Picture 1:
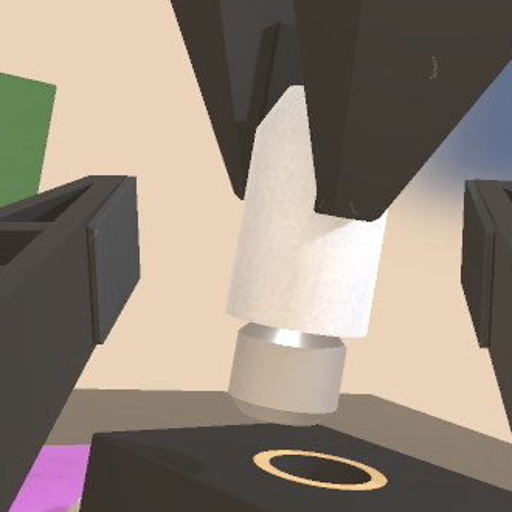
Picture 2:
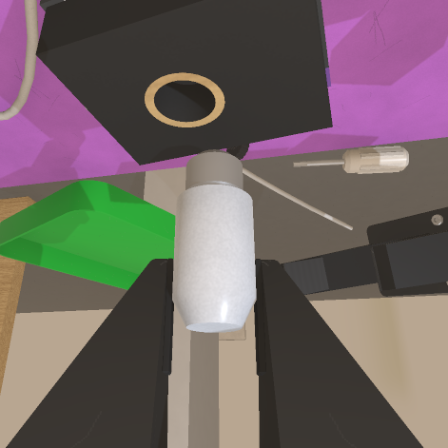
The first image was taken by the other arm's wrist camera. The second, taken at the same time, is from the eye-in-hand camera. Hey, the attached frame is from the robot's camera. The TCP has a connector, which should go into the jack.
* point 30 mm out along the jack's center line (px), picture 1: (351, 286)
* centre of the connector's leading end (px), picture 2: (214, 160)

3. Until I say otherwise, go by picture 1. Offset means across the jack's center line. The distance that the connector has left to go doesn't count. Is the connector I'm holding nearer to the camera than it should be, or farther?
It's nearer than it should be.
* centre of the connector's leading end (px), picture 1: (279, 416)
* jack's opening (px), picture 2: (184, 102)
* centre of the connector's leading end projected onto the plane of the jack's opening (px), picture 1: (268, 482)
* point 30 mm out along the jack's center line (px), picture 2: (181, 199)
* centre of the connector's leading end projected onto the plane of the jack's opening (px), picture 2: (214, 132)
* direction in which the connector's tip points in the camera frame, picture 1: [-0.17, 0.99, -0.02]
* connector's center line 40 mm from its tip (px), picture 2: (214, 294)
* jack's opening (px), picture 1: (320, 469)
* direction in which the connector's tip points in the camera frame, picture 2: [0.01, -0.92, 0.40]

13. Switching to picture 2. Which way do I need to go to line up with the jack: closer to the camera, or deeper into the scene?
Closer to the camera.

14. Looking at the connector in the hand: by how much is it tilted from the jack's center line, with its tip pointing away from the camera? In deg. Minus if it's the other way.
0

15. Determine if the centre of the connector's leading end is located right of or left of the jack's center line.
right

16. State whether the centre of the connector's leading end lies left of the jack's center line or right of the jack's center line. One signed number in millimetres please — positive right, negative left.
+9
